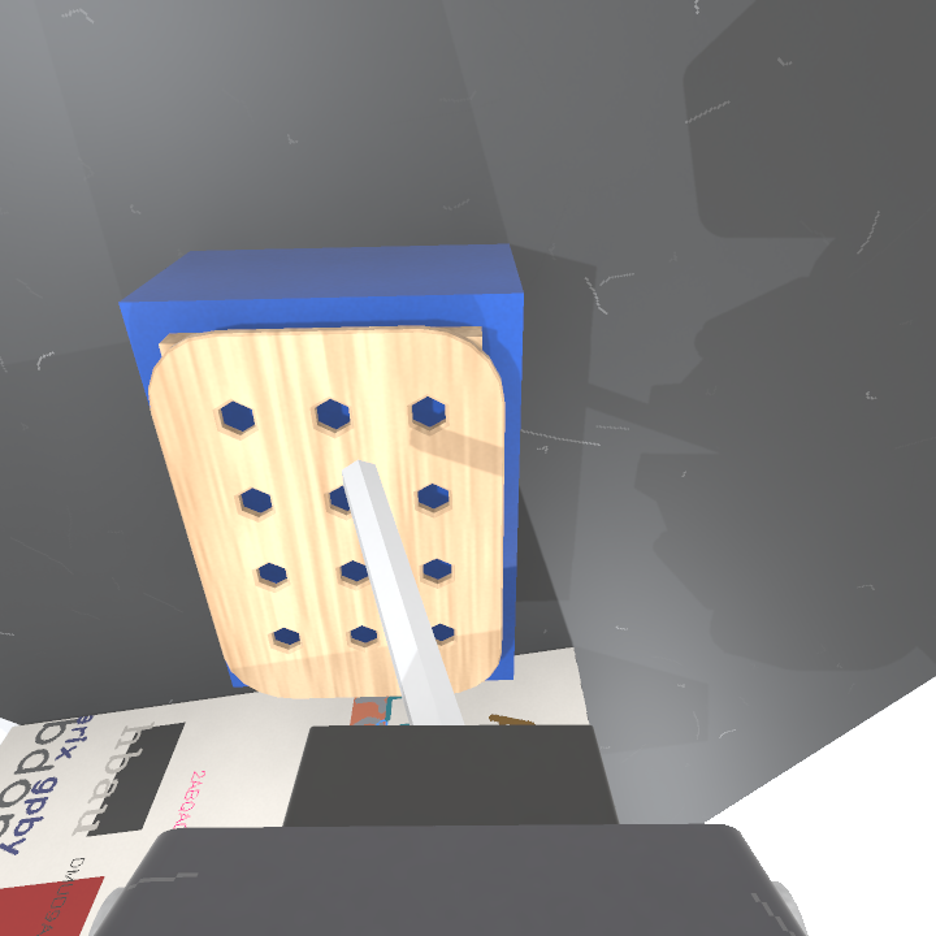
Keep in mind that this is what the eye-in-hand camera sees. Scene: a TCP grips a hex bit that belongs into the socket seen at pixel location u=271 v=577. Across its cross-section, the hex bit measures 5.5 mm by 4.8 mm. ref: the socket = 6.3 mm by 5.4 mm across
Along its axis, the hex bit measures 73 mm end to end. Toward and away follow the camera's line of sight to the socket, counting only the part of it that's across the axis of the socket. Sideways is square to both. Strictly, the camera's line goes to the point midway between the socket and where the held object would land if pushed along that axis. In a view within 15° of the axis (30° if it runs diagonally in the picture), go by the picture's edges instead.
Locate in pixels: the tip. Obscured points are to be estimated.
(358, 473)
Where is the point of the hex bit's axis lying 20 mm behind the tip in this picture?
(390, 577)
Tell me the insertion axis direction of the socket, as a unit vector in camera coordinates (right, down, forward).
[-0.02, -0.52, 0.85]
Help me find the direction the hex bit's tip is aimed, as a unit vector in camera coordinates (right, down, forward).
[-0.31, -0.62, 0.72]
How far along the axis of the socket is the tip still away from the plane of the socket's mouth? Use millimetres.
15.0 mm
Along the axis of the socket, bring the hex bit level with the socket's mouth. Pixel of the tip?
(370, 424)
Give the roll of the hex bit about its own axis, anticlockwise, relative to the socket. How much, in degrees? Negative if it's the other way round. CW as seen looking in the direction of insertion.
-2
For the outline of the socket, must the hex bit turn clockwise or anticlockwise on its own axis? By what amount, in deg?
Anticlockwise, 2°
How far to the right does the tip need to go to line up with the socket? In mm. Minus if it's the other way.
-8.3
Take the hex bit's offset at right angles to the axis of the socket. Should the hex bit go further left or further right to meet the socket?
left
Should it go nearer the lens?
No
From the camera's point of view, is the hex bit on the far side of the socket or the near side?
The near side
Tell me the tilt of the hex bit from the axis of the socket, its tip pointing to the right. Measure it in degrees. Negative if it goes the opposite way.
-19
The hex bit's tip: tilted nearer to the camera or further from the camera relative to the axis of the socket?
Nearer
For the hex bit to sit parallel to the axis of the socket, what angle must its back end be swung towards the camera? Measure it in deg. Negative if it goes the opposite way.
2
